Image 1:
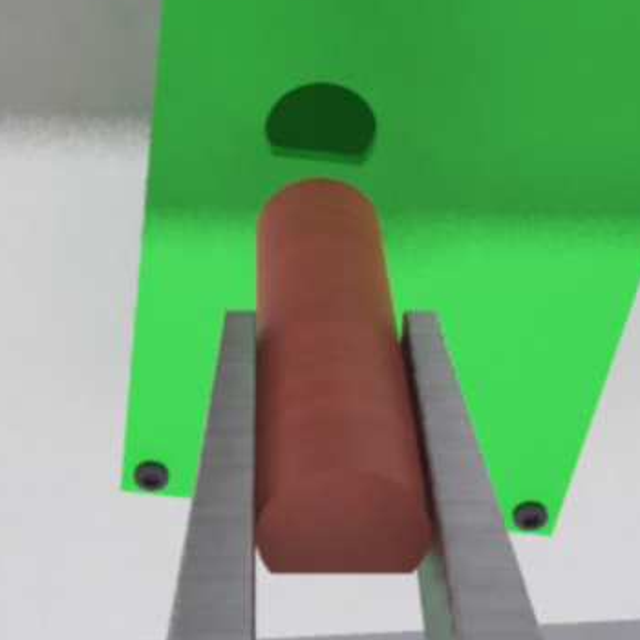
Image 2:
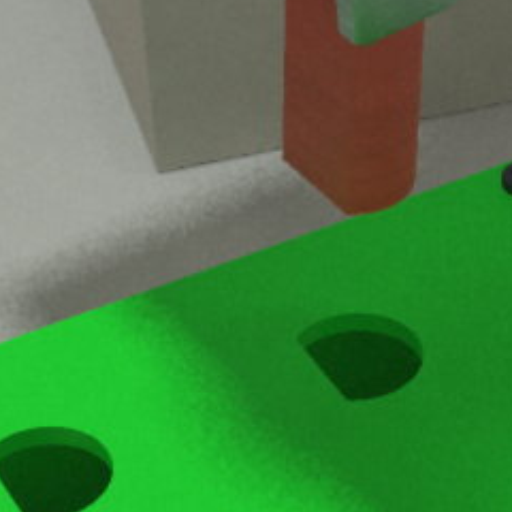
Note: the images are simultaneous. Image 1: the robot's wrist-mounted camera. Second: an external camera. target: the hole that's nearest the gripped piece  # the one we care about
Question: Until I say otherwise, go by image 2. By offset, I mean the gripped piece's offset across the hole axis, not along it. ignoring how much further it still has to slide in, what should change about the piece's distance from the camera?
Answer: make it closer
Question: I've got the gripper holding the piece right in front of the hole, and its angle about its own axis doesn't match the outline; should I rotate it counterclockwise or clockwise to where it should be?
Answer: Rotate it 7° clockwise.
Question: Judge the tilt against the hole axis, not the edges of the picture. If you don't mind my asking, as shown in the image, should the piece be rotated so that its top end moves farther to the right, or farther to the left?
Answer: Its top end should move 4° farther to the left.
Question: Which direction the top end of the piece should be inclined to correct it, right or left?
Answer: It should be inclined to the left.
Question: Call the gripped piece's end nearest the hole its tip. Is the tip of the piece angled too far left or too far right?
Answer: Too far left
